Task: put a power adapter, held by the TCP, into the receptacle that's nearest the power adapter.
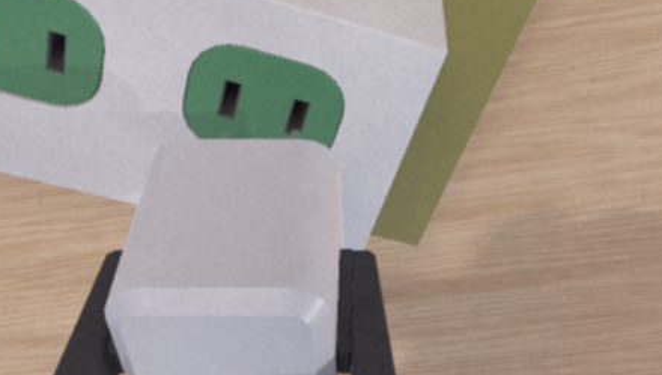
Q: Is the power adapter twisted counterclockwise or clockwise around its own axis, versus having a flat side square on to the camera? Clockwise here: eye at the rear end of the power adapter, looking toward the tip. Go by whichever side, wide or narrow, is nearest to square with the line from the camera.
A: counterclockwise
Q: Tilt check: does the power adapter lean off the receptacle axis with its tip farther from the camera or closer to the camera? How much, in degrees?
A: 0.0 degrees
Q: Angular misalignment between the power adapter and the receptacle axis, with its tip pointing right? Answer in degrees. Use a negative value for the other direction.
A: 0.0
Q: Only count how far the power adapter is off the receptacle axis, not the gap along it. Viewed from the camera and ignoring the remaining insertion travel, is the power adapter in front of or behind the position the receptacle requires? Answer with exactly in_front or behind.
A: behind
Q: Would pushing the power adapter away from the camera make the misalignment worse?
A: Yes
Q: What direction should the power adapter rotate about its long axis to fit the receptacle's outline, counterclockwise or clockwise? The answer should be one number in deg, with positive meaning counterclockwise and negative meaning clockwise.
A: -18.2
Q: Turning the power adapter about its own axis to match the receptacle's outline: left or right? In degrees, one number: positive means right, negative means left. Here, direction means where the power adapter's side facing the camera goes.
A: +18.2
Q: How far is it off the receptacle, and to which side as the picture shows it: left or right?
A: 0.9 mm to the right
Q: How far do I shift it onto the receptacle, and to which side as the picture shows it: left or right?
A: 0.9 mm to the left
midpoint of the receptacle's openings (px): (263, 109)
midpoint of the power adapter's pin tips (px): (262, 143)
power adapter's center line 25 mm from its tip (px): (247, 235)
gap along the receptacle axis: 6.6 mm
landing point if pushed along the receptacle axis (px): (266, 122)
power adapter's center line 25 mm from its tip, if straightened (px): (247, 235)
